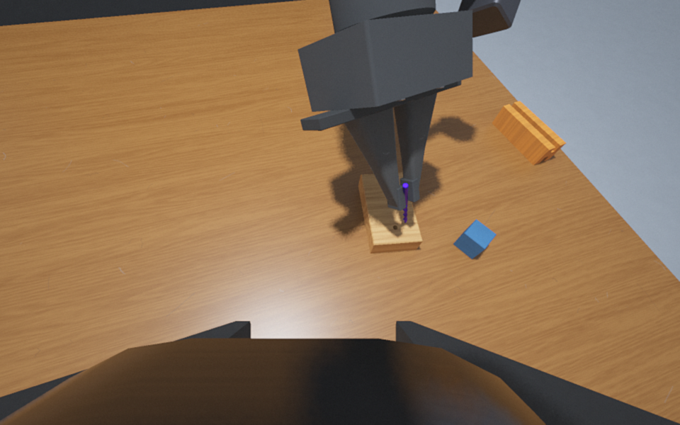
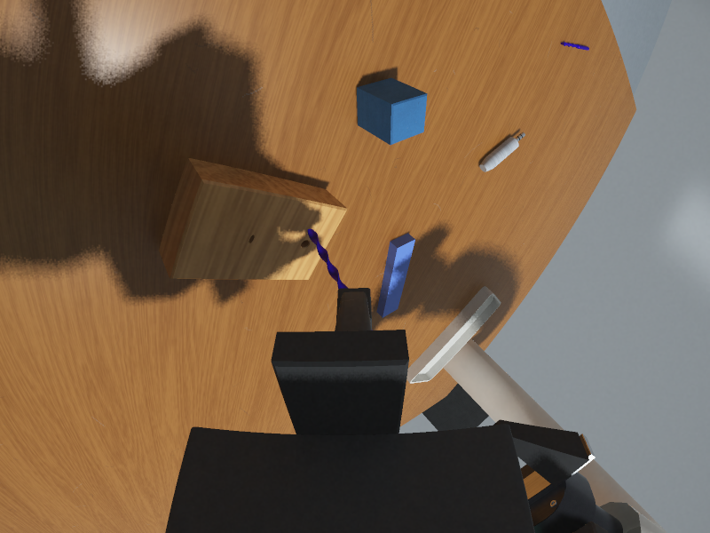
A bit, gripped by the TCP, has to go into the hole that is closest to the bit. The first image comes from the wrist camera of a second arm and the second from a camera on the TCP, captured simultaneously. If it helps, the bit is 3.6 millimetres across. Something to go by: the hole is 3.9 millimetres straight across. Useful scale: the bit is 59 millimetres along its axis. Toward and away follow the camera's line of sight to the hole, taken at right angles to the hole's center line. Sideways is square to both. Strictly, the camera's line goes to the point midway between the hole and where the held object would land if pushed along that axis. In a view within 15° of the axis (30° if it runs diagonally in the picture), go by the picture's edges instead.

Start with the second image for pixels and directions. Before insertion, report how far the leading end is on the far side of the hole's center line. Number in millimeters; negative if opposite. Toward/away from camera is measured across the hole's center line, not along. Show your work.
The second image: leading end at [310, 230], hole at [305, 244]
The first image: leading end at [405, 221], hole at [395, 227]
Let g be the gap along the axis, d the offset away from the second image's camera, and s the offset to the right in the second image
s ≈ 5.6 mm
In the second image it looks -2.9 mm out along the axis: 0.77 g + 0.64 d - 0.01 s = -2.9
In the first image it looks 8.1 mm out along the axis: 0.51 g - 0.86 d + 0.09 s = 8.1
Solving: g = 2.4 mm, d = -7.4 mm
=> -7.4

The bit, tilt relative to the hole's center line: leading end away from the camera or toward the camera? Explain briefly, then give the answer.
Leading end at [310, 230]
20 mm back along its center line: [332, 269]
If it were straight, that would be at [337, 259]
The difference has a component of 5.2 px away from the camera
At about 1.47 px/mm, that's 5.2 / 1.47 = 3.5 mm
Its back end leans asin(3.5 / 20) = 10° that way, so its leading end points toward the camera
=> Toward

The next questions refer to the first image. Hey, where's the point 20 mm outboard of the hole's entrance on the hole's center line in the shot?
[401, 215]

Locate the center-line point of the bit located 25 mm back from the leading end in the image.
[405, 208]

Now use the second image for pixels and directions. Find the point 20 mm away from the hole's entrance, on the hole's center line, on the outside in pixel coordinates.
[330, 272]

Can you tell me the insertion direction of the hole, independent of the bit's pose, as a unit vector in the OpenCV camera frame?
[-0.59, -0.61, 0.53]

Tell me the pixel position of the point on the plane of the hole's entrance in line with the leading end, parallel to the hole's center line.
[307, 227]

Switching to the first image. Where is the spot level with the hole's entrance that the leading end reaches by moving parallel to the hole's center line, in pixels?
[404, 222]
